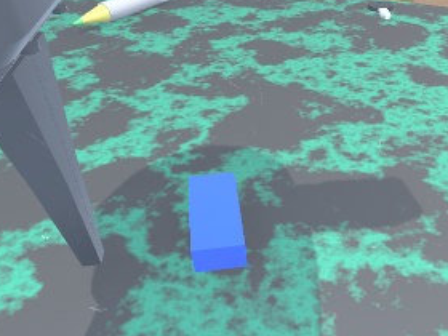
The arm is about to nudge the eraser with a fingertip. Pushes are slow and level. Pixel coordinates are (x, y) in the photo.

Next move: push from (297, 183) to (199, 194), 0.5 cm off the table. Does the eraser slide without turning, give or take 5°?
No
